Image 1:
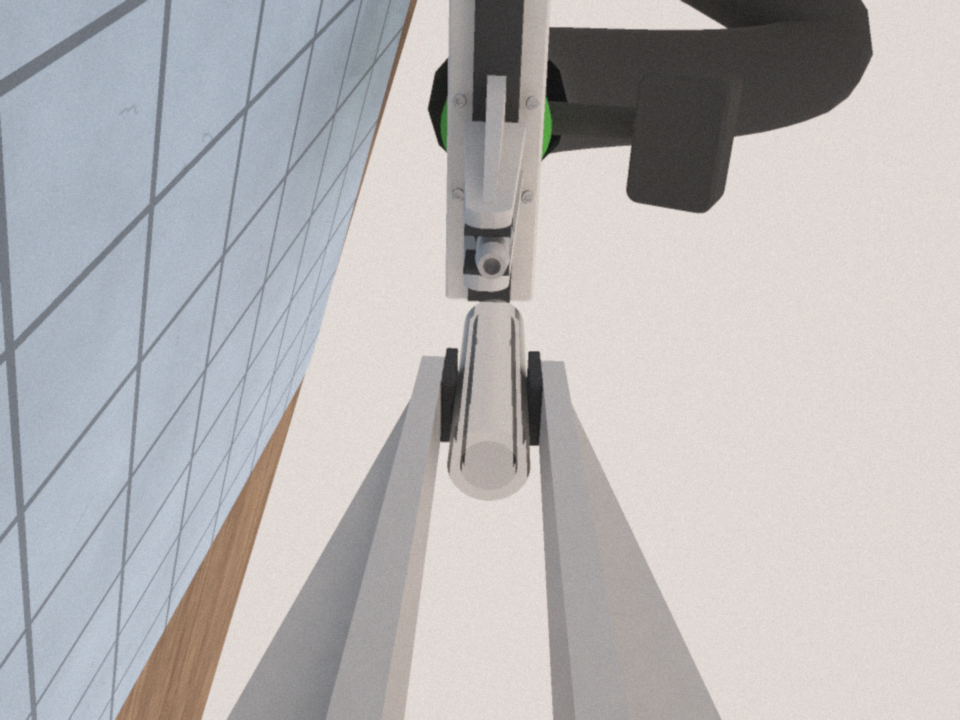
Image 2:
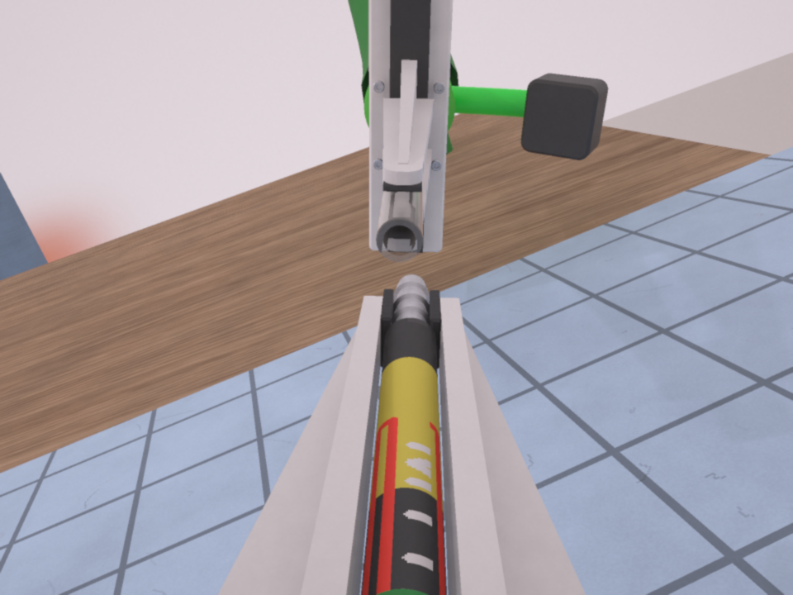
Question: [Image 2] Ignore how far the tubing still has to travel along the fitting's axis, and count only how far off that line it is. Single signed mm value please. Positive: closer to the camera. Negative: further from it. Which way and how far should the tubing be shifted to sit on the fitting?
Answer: -0.9
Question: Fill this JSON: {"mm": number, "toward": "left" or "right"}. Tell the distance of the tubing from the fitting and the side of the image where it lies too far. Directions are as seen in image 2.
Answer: {"mm": 3.6, "toward": "left"}
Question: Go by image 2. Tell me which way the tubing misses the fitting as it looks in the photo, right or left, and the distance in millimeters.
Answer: Left, 3.6 millimeters
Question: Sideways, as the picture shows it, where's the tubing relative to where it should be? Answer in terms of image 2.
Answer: Too far left
